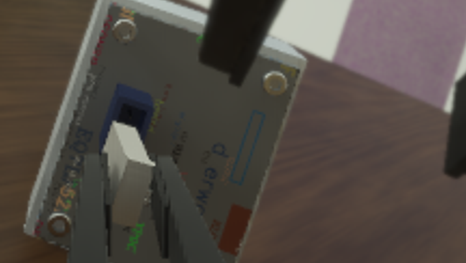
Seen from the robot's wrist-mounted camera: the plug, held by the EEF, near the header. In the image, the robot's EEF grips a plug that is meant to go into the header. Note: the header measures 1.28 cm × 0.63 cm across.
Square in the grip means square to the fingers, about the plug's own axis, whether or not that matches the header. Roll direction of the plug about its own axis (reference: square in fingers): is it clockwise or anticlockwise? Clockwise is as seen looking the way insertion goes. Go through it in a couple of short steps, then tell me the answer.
Across its tip, its midline runs from (104, 145) to (126, 151)
Square in the fingers, that would run from (103, 148) to (127, 148)
So it's rolled about 18° clockwise
Final answer: Clockwise
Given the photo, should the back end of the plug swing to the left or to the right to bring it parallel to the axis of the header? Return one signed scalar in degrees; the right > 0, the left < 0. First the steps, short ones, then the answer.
Tip at (115, 148)
10 mm back along its center line: (123, 169)
If it were straight, that would be at (117, 165)
The difference has a component of 5.6 px to the right
At about 4.66 px/mm, that's 5.6 / 4.66 = 1.2 mm
Its back end leans asin(1.2 / 10) = 7° that way, so its tip points to the left
Final answer: -7
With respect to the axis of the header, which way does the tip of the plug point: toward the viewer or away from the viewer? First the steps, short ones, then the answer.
If it were straight, the plug would be seen about 20° from end-on
It's seen about 27° from end-on
Its back end leans 27 - 20 = 7° away from the viewer, so its tip points toward the viewer
Final answer: Toward
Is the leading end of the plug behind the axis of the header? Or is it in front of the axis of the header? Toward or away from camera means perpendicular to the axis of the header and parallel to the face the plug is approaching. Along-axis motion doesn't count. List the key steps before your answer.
Tip at (115, 148), header at (126, 131)
Gap along the axis ≈ 12.9 mm
Pushed straight in, it lands at (113, 129)
Its miss has a component of 3.7 px toward the viewer
Scale that way ≈ 4.11 px/mm
Offset = 3.7 / 4.11 = 0.9 mm
Final answer: In front
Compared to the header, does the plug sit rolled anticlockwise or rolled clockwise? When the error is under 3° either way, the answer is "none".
none
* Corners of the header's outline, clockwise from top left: (123, 102), (147, 111), (130, 160), (106, 152)
